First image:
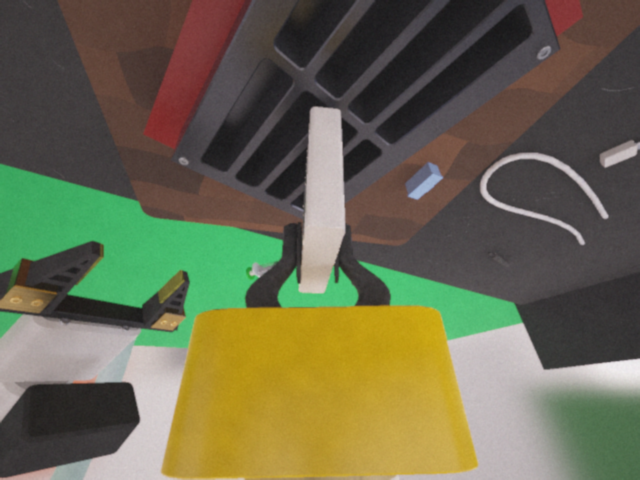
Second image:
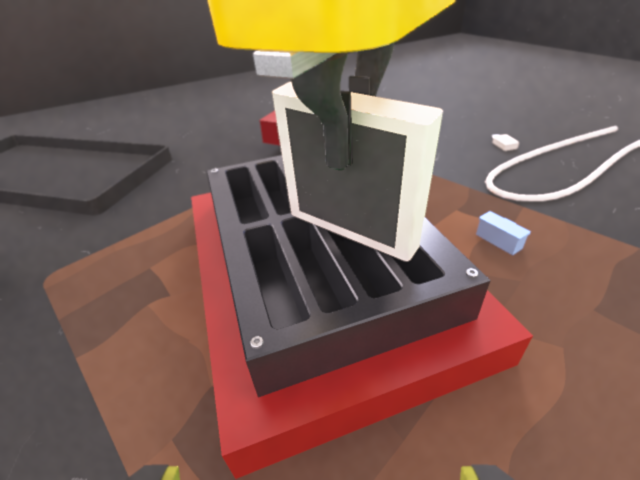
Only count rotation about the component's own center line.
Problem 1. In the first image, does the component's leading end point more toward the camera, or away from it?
away

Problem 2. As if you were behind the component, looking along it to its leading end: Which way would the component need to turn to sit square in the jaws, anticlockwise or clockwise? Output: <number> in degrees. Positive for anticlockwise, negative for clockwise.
6

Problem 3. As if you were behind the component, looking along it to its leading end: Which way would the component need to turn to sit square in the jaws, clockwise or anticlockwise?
anticlockwise
